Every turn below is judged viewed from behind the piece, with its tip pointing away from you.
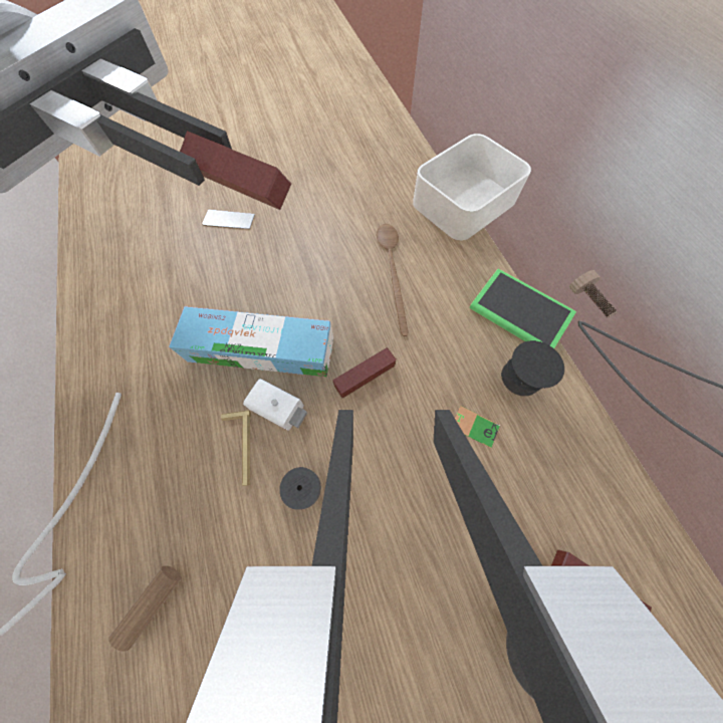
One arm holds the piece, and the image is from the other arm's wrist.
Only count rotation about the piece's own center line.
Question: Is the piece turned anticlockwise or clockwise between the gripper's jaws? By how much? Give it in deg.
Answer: 28 degrees clockwise
